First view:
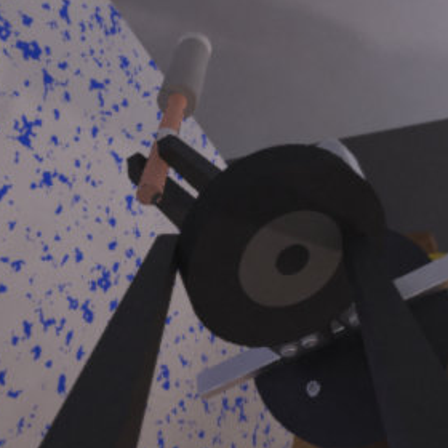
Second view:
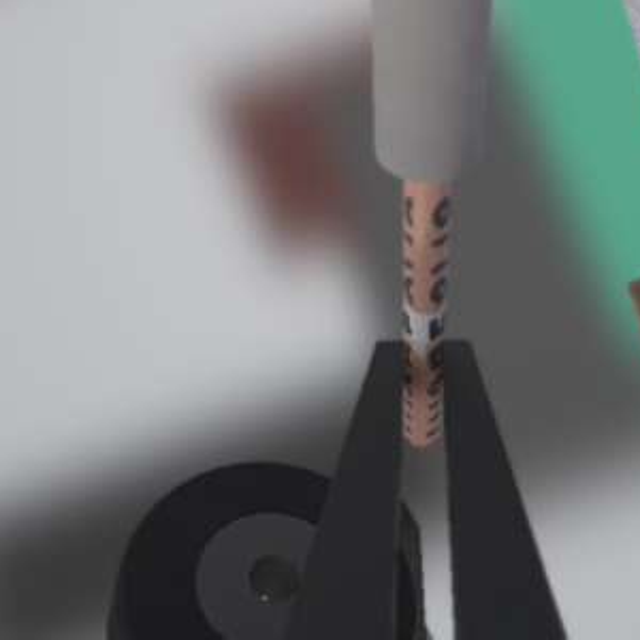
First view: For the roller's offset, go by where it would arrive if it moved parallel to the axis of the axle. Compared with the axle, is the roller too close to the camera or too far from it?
Too far
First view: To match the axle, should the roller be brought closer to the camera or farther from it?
Closer
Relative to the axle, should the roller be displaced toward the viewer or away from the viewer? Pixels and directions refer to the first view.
Toward the viewer
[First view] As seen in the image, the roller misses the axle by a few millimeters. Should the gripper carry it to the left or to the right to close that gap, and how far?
To the left, 27.7 mm
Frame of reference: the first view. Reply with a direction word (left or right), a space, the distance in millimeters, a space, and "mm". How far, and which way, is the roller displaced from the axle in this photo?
right 27.7 mm
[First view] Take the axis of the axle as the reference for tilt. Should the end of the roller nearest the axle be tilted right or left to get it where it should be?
right
